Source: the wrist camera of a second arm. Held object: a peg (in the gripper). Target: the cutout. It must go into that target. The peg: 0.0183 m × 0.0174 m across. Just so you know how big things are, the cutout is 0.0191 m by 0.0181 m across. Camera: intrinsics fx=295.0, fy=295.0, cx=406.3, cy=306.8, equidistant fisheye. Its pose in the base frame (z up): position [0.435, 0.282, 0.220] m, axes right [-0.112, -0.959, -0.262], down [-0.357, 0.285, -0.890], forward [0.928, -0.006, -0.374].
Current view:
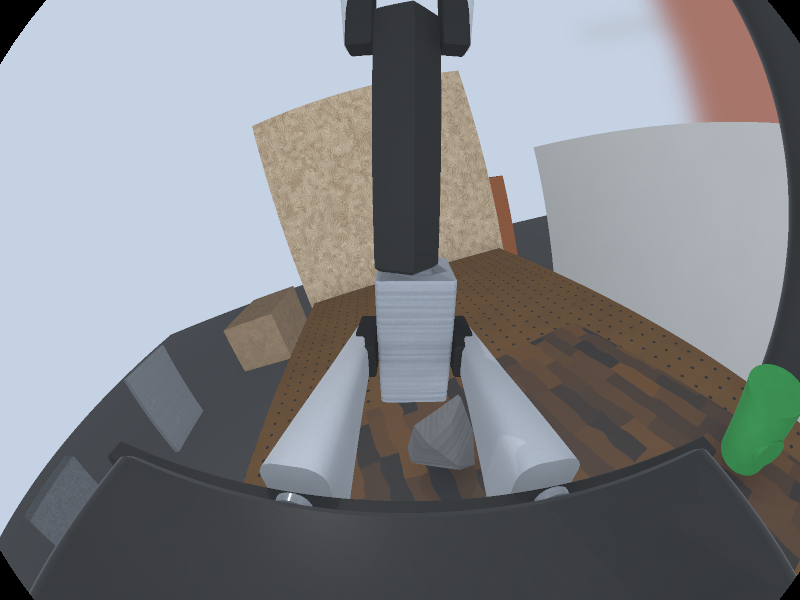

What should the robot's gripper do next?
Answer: Twist the peg 14° clockwise, as seen from its tail end. Shift the peg 3.0 mm right and 3.6 mm farther from the camera. Then guide it straight in.
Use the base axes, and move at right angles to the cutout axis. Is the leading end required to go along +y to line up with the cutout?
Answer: no
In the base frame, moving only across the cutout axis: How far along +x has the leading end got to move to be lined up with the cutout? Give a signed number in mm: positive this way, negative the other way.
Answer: 3.2
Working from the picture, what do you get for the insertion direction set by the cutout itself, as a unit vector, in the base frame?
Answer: [0.09, 0.25, -0.96]
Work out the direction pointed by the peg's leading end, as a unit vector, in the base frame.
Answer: [0.07, 0.26, -0.96]
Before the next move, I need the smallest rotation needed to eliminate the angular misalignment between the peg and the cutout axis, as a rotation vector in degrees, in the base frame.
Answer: [0, -1, 0]
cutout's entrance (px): (414, 267)
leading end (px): (404, 266)
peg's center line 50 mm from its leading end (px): (404, 91)
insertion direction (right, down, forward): [0.00, 0.90, 0.44]
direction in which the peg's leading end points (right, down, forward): [0.00, 0.91, 0.42]
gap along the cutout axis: 1.5 mm
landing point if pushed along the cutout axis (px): (404, 271)
